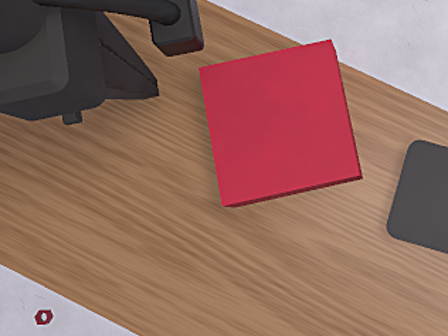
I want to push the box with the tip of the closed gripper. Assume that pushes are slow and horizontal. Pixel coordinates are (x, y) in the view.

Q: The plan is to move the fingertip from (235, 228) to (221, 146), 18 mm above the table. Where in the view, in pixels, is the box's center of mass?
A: (282, 124)

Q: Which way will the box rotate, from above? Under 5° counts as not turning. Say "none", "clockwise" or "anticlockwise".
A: clockwise
